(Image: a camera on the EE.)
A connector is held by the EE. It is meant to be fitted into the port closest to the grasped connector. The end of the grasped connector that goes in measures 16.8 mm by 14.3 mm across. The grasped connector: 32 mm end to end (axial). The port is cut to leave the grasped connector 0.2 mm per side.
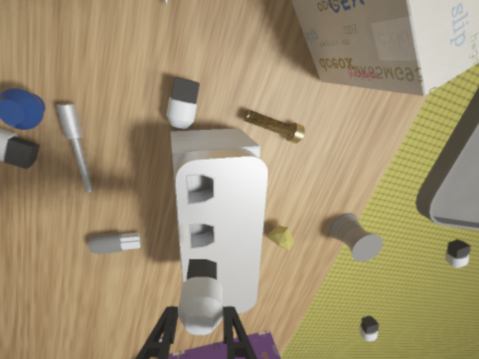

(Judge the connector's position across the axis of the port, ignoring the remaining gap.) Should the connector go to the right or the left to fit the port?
It should go to the right.
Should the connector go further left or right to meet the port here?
right
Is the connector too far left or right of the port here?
left
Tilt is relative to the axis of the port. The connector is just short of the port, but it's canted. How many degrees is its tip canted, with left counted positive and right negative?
-10°
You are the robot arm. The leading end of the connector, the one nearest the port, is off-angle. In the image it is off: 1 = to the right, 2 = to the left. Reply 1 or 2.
1
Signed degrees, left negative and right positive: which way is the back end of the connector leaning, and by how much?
-10°
